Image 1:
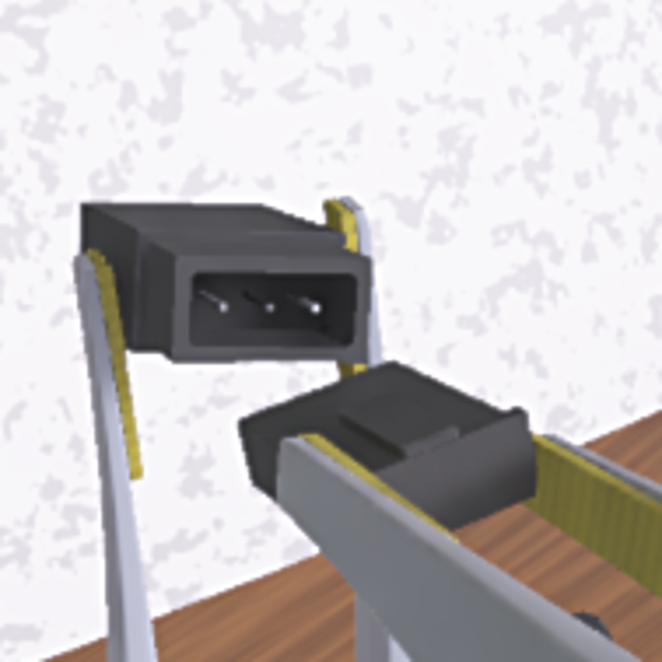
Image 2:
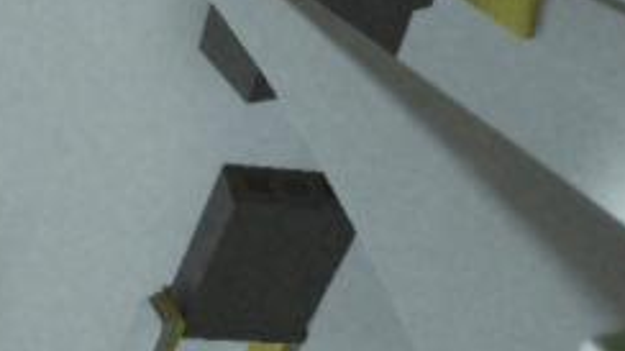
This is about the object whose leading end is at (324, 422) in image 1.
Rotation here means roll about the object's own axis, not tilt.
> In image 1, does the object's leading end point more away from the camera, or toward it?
Away
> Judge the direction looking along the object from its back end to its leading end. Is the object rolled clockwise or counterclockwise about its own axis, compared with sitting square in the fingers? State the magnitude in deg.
Counterclockwise, 19°
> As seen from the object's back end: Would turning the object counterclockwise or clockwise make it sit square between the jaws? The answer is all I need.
Clockwise
